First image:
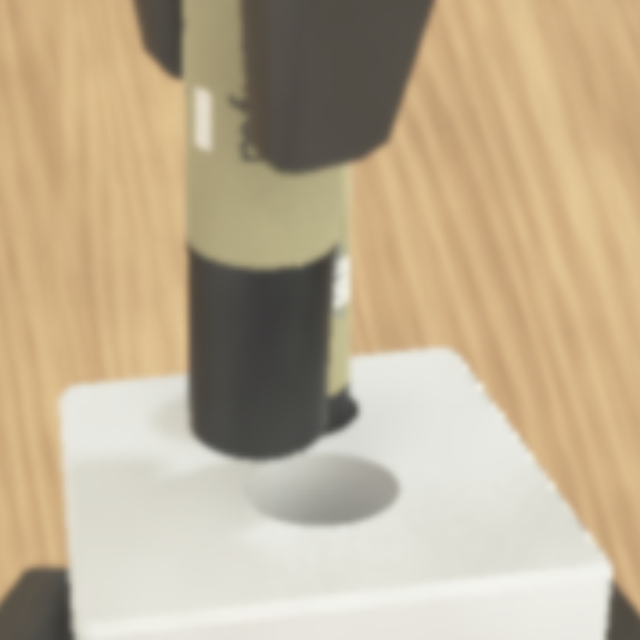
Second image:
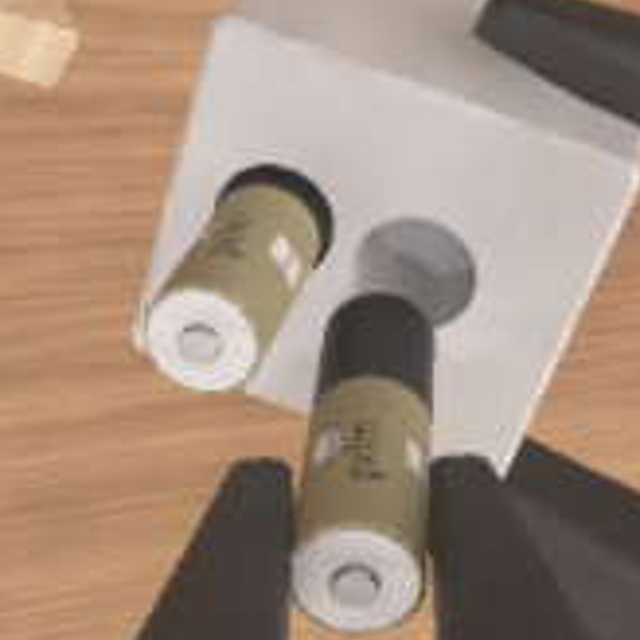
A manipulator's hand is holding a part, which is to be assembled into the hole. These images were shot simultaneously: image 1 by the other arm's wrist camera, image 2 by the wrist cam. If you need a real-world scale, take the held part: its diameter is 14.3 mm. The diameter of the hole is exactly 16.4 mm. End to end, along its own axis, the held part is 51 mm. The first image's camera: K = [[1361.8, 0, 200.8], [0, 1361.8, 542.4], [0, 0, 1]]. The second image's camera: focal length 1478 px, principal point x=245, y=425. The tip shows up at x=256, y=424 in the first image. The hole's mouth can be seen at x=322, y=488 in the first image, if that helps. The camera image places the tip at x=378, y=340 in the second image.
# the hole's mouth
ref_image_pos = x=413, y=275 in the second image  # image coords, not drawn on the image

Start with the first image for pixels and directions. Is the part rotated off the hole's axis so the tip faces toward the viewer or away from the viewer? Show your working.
If it were straight, the part would be seen about 64° from end-on
It's seen about 57° from end-on
Its back end leans 64 - 57 = 7° toward the viewer, so its tip points away from the viewer
Answer: Away
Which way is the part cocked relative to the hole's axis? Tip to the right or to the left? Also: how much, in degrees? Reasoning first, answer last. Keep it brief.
Tip at x=256, y=424
20 mm back along its center line: x=261, y=247
If it were straight, that would be at x=248, y=236
The difference has a component of 13.1 px to the right
At about 10.5 px/mm, that's 13.1 / 10.5 = 1.2 mm
Its back end leans asin(1.2 / 20) = 3° that way, so its tip points to the left
Answer: Left, 3°
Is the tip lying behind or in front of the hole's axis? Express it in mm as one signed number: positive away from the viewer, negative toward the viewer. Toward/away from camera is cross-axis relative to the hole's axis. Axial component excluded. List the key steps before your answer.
The first image: tip at x=256, y=424, hole at x=322, y=488
The second image: tip at x=378, y=340, hole at x=413, y=275
Let g be the gap along the axis, d the offset away from the first image's camera, and s the offset to the right in the first image
s ≈ -6.6 mm
In the first image it looks 6.7 mm out along the axis: 0.88 g + 0.48 d + 0.01 s = 6.7
In the second image it looks -1.1 mm across the axis (right is positive): -0.99 d + 0.15 s = -1.1
Solving: g = 7.6 mm, d = 0.1 mm
Answer: 0.1
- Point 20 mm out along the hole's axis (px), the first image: x=319, y=309
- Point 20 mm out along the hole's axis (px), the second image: x=385, y=348
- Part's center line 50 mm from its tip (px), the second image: x=355, y=581
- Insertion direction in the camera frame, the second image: [0.26, -0.52, 0.81]
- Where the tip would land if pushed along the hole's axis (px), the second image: x=389, y=313
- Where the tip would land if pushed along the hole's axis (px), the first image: x=259, y=489
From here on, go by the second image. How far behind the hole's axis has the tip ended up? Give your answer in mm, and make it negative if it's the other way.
6.5
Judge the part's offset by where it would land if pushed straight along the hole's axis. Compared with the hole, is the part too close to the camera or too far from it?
Too far
